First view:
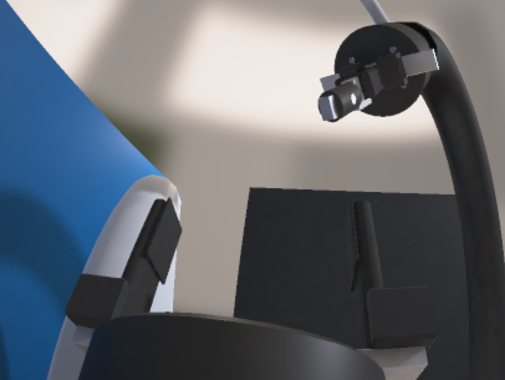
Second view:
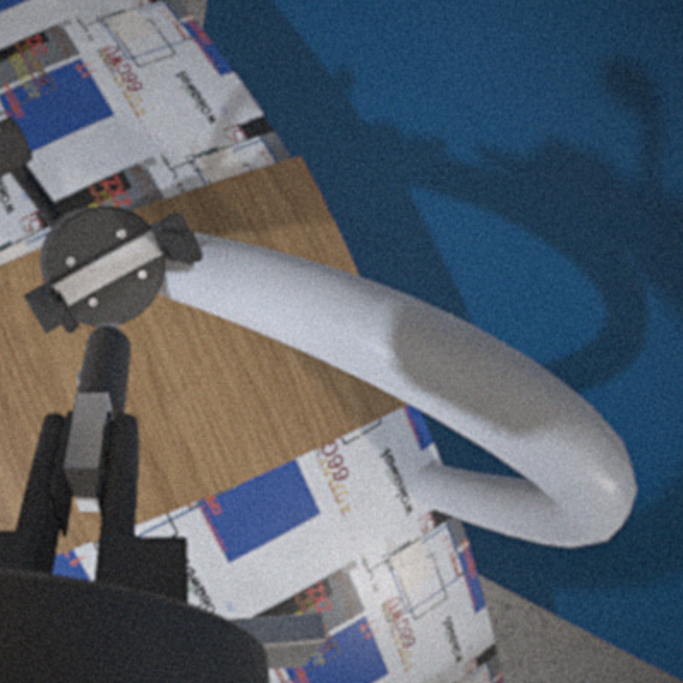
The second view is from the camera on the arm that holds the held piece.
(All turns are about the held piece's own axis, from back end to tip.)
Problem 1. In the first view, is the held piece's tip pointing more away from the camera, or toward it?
toward
